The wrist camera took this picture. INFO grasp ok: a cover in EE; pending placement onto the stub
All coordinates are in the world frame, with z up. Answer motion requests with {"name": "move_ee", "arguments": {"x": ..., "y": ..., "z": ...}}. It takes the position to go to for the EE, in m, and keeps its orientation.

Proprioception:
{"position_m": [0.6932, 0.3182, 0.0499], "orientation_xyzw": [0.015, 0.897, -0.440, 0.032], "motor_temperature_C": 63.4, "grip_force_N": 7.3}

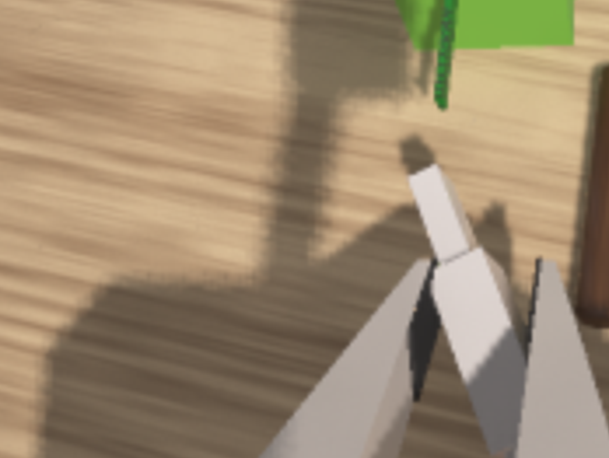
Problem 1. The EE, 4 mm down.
{"name": "move_ee", "arguments": {"x": 0.6932, "y": 0.3182, "z": 0.0459}}
